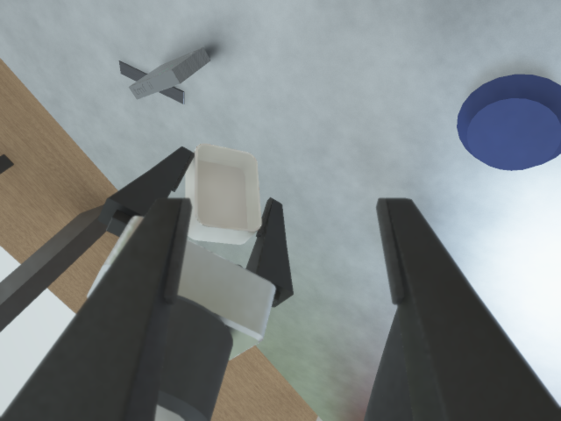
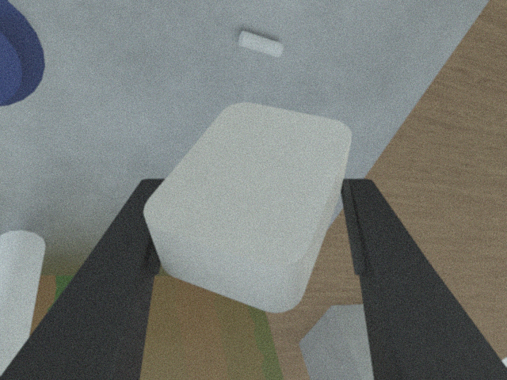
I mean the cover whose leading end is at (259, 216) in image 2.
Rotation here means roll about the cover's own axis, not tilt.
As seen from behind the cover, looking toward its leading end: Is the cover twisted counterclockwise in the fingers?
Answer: No
